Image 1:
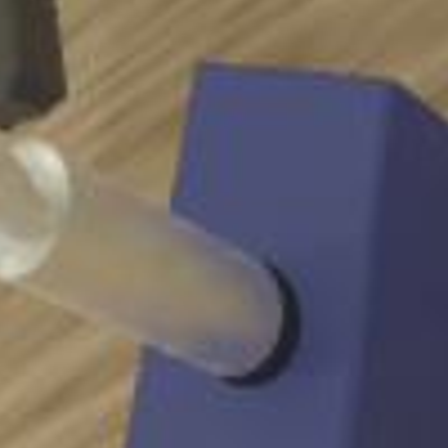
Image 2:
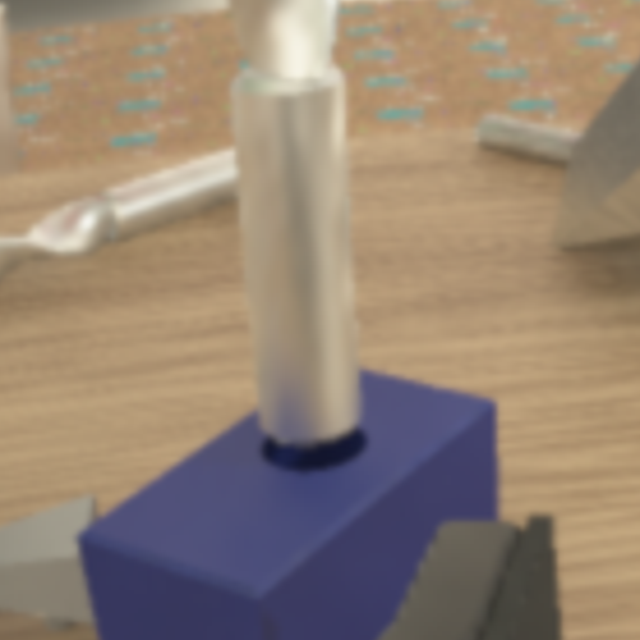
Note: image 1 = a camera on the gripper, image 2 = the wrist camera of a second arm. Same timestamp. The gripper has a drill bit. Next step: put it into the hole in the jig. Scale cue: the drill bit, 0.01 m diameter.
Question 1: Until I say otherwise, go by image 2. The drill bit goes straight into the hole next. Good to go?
Yes. It's lined up and straight, so push it straight in.
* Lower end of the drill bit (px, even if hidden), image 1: (236, 315)
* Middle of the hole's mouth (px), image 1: (247, 321)
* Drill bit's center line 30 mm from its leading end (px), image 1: (46, 222)
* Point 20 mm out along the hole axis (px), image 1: (130, 263)
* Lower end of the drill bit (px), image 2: (311, 425)
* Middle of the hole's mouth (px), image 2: (314, 444)
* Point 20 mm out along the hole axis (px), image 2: (298, 254)
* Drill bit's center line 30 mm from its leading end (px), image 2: (289, 127)
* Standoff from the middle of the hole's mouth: 2 mm
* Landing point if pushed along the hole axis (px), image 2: (313, 445)
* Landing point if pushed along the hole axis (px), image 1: (248, 321)
